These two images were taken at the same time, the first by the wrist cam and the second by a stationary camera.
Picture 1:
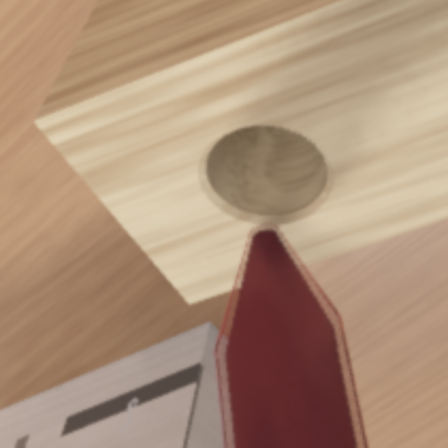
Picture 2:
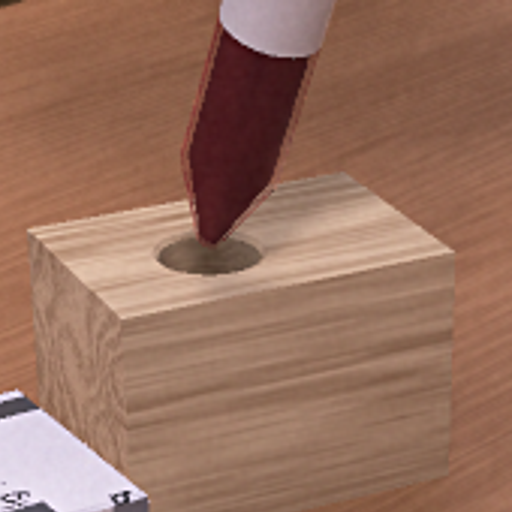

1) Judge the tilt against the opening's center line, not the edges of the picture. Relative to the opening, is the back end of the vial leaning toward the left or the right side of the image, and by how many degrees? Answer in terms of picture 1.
Toward the right side, 17 degrees
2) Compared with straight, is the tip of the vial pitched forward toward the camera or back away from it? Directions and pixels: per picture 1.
The tip is pitched forward toward the camera.
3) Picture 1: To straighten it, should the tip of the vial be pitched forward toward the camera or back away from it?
The tip should be pitched back away from the camera.
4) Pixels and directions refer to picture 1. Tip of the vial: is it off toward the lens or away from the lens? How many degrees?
Toward the lens, 10°
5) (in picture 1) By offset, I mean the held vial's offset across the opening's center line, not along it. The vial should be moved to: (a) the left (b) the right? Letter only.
a
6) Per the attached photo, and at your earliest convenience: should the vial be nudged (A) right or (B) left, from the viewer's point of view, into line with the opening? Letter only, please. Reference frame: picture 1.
B
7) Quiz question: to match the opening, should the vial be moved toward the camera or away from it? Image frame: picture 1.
Toward it
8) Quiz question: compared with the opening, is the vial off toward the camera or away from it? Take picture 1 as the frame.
Away from it
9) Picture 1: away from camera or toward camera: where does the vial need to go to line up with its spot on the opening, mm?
toward camera, 6 mm
